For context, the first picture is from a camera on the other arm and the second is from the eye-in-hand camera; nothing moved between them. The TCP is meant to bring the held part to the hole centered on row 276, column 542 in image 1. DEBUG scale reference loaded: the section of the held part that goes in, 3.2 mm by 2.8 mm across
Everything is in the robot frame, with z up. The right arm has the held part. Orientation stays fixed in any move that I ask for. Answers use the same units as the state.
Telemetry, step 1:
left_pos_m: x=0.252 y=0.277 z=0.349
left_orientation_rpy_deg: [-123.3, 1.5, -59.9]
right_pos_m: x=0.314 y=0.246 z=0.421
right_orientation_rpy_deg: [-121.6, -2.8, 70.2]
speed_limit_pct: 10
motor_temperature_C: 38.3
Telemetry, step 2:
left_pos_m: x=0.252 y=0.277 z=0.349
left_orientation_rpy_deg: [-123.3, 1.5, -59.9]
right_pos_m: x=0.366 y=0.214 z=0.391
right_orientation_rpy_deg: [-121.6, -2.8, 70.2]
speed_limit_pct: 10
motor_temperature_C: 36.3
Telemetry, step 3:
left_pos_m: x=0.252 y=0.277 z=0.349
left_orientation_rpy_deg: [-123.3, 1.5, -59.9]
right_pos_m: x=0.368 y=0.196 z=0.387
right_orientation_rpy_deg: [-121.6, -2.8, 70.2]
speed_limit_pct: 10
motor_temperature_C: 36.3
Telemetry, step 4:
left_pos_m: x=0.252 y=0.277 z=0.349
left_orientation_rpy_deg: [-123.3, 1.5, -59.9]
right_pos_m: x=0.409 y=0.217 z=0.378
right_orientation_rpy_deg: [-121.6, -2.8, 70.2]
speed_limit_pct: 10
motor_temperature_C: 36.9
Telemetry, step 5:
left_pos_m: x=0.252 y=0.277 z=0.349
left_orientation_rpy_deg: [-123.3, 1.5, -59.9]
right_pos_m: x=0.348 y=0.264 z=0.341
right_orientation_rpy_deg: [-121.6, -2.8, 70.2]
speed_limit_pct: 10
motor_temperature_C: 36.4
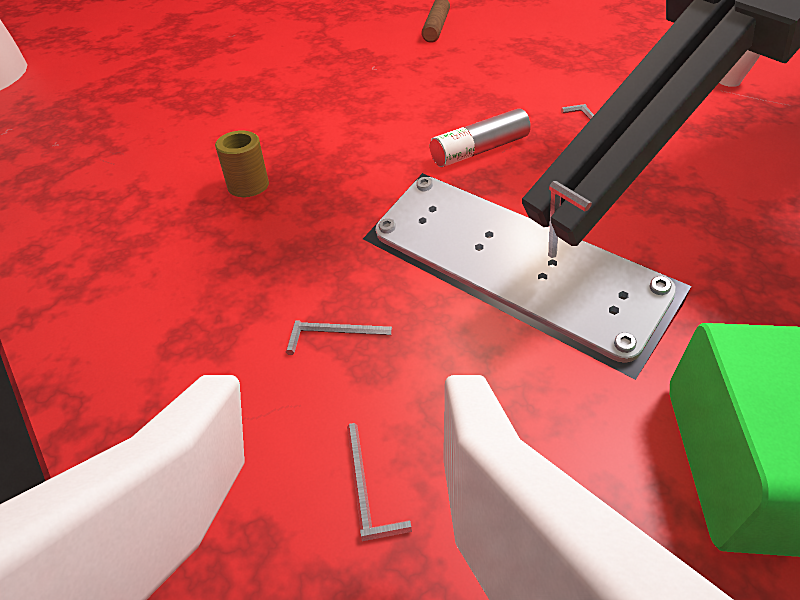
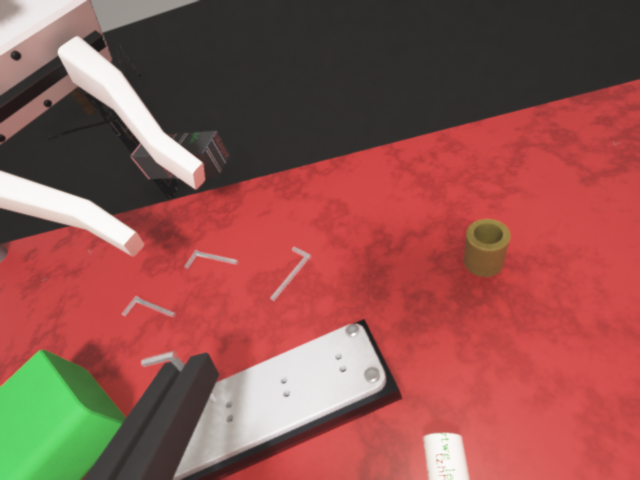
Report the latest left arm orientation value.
[-123.3, 1.5, -59.9]
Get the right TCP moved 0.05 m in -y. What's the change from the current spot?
x=0.000 y=-0.050 z=0.000
